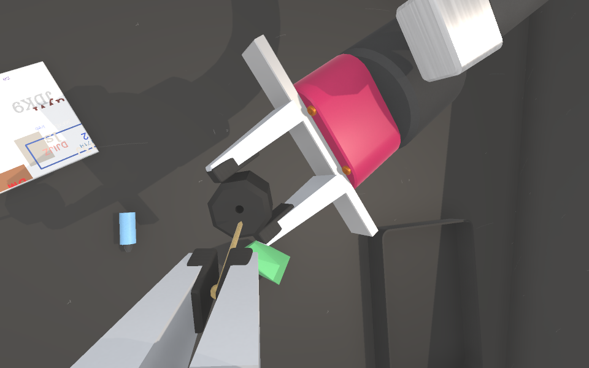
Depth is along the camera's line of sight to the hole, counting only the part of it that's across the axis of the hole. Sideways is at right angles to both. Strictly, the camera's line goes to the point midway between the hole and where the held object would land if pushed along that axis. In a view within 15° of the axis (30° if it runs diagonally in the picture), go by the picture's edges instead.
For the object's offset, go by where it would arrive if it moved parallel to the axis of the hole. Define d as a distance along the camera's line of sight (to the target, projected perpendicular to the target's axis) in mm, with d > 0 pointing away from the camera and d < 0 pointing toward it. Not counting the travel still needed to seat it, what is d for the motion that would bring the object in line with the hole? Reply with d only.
-3.4
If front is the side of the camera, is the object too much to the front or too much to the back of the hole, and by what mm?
Too much to the back, 3.4 mm.
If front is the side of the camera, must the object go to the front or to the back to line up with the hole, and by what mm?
To the front, 3.4 mm.
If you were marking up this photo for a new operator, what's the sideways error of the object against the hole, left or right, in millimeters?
Right, 2.3 mm
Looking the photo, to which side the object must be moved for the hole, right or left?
Left
